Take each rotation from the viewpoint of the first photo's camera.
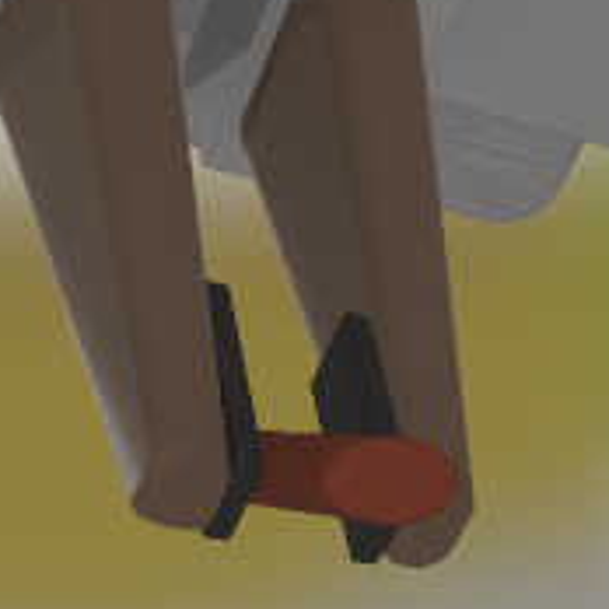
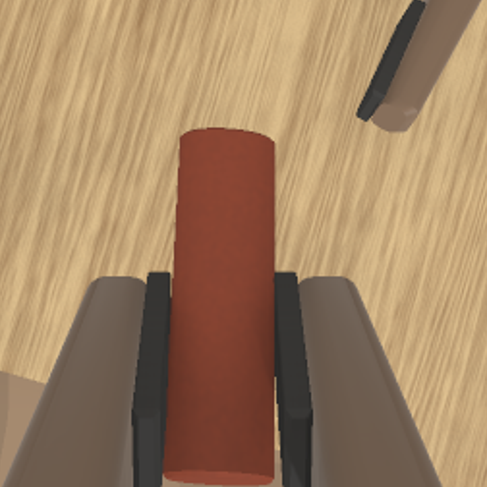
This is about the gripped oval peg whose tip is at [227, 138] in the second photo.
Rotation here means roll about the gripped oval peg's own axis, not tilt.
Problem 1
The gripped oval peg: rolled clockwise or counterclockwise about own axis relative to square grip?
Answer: counterclockwise

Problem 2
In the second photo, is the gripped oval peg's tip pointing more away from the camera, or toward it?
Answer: away
